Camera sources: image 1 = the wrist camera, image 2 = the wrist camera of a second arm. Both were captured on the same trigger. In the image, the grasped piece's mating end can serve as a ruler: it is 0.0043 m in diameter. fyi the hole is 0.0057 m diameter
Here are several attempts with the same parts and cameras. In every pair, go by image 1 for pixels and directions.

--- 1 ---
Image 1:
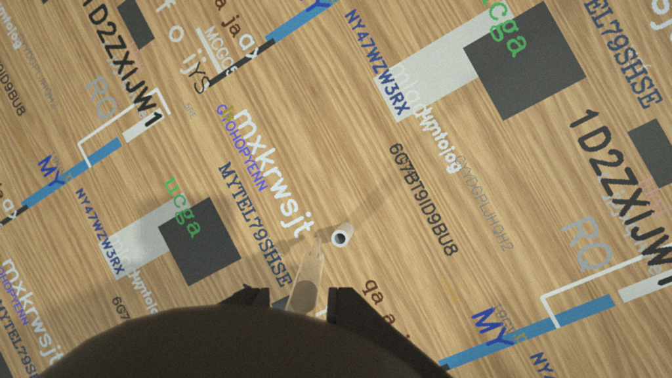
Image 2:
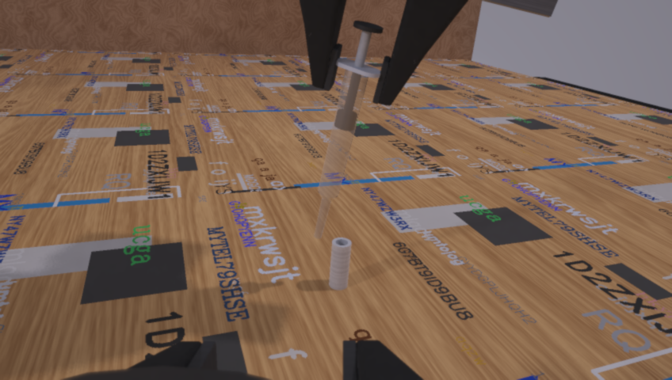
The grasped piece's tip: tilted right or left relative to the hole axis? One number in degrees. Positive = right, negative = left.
-9
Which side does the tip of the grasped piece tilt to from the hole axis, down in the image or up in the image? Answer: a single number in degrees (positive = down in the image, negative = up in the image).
-5
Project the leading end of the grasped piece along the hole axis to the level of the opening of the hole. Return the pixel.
(318, 239)
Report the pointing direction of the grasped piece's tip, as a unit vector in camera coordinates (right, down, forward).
[0.01, -0.14, 0.99]

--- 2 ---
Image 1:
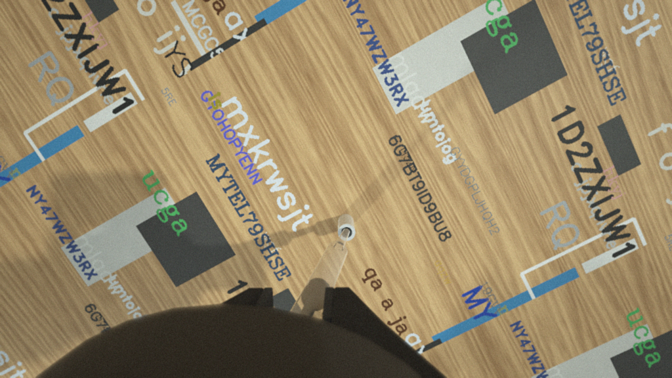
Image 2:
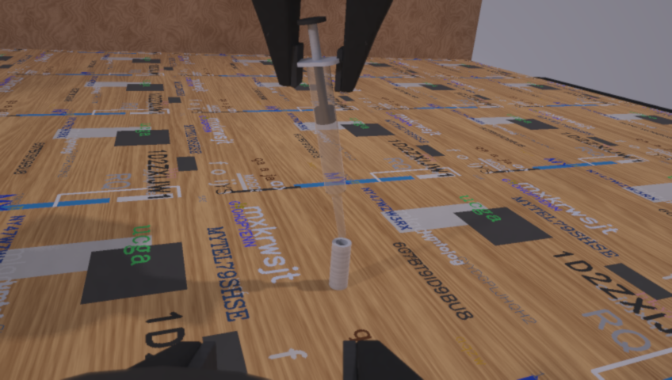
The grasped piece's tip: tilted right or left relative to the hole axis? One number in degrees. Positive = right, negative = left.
11
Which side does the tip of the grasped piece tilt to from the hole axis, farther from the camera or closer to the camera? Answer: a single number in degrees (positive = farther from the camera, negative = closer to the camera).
-4
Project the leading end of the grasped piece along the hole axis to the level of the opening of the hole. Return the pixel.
(346, 230)
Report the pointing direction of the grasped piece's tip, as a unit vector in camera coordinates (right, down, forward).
[0.20, -0.21, 0.96]

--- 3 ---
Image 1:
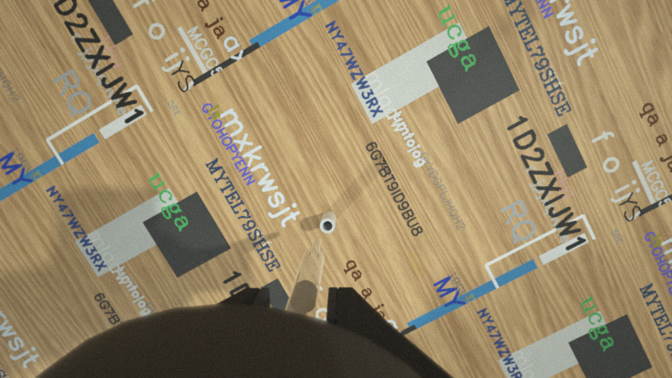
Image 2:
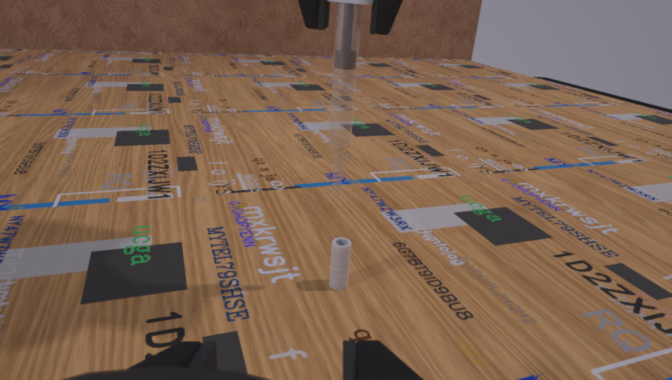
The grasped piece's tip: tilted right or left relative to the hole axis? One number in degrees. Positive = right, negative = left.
0
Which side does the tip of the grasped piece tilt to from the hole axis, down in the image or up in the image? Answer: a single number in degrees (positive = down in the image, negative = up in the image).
-2
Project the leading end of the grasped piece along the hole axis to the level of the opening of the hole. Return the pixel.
(320, 229)
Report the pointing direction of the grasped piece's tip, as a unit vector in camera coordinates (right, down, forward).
[0.01, -0.14, 0.99]

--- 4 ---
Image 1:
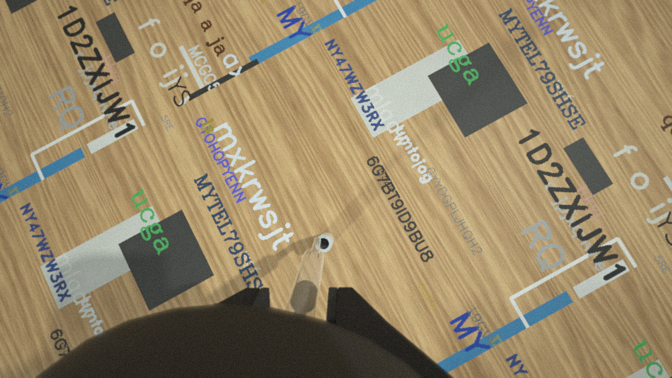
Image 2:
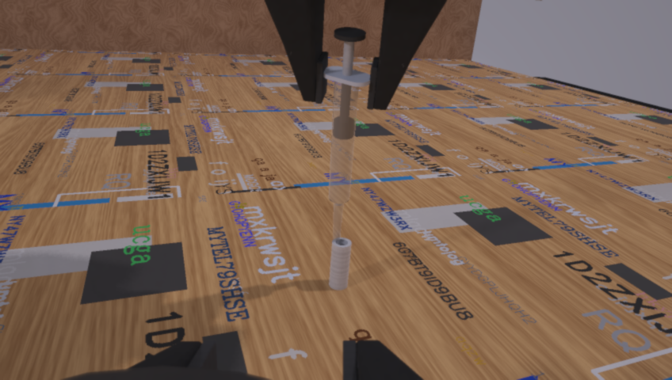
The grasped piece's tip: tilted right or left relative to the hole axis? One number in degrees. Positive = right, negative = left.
-1
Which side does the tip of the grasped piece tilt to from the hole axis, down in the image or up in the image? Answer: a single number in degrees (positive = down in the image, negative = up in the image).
-13
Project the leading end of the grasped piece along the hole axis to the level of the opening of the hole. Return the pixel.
(317, 240)
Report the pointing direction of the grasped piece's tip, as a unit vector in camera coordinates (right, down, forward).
[0.01, -0.14, 0.99]

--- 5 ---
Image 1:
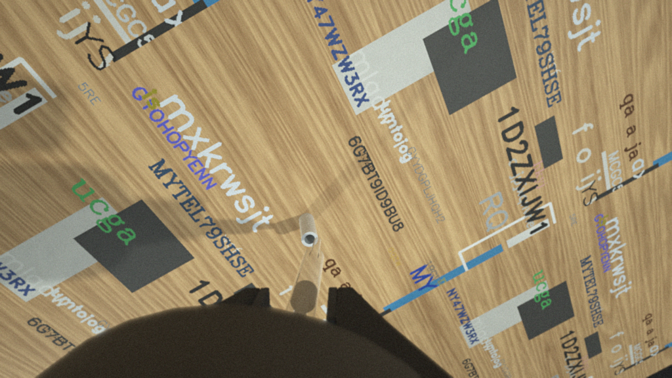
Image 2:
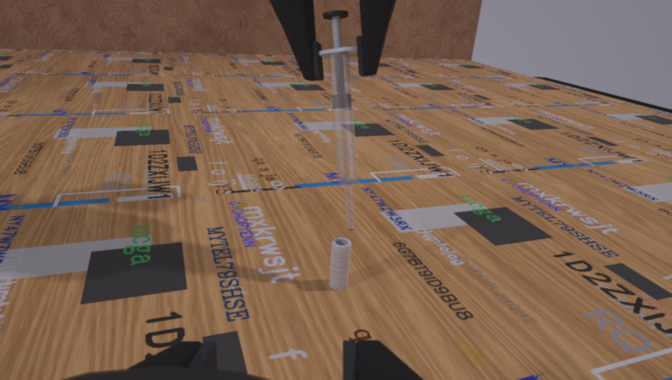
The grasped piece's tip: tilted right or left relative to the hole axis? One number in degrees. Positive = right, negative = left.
8
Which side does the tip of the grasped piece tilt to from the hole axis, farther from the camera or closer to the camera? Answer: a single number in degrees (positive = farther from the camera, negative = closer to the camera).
14
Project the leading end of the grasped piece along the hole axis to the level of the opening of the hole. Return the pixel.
(316, 234)
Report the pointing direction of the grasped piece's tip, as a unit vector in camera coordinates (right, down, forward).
[0.01, -0.14, 0.99]
